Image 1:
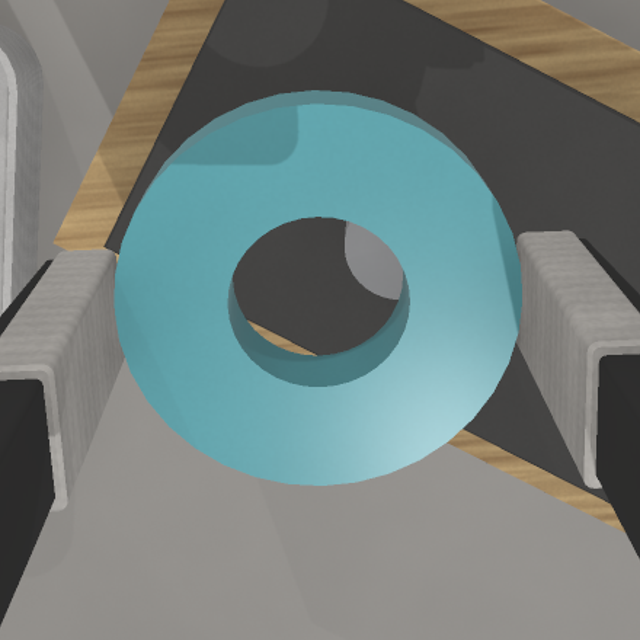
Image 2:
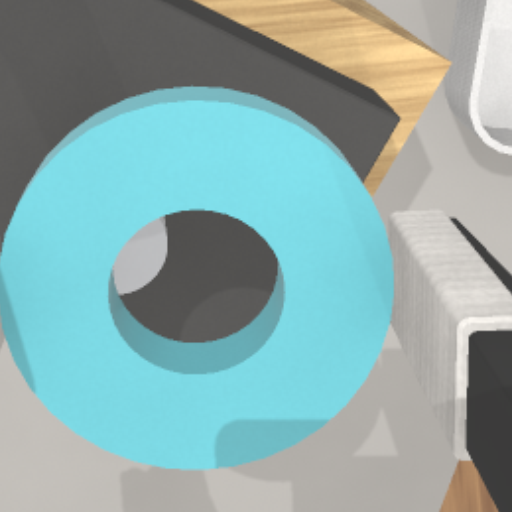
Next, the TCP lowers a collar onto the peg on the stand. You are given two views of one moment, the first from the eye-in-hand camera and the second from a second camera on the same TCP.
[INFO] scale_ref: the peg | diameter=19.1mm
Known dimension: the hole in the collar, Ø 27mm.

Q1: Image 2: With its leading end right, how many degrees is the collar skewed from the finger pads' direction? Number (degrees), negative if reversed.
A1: 0

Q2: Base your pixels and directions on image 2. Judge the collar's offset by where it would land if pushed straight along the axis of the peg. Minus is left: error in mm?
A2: 13.5 mm

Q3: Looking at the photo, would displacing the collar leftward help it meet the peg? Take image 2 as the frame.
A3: Yes

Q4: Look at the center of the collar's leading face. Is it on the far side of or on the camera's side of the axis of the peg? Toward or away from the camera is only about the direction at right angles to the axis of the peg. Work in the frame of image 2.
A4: camera's side

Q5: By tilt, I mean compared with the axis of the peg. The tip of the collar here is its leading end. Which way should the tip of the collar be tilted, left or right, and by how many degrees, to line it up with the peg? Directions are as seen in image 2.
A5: Left, 4 degrees

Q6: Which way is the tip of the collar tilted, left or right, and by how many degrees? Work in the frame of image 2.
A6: Right, 4 degrees

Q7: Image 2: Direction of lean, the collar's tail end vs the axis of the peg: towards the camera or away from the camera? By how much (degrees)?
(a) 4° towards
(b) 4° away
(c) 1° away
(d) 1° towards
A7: a

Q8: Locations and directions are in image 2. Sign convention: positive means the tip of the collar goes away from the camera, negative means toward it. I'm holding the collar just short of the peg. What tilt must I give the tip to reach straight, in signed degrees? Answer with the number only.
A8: -4
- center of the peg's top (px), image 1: x=400, y=246
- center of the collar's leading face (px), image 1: x=317, y=277
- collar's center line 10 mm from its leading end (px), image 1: x=318, y=303
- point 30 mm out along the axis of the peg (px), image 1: x=407, y=307
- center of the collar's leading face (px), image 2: x=195, y=267
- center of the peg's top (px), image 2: x=113, y=246
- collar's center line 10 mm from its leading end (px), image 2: x=196, y=293
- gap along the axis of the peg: 12.3 mm
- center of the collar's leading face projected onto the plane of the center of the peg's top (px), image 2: x=189, y=235
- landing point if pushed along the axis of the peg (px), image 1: x=321, y=254

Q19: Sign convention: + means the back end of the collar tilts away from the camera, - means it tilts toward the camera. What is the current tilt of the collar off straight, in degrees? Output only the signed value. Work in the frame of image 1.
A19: +4

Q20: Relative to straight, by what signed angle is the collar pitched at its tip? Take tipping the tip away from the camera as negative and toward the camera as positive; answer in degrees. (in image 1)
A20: +4°
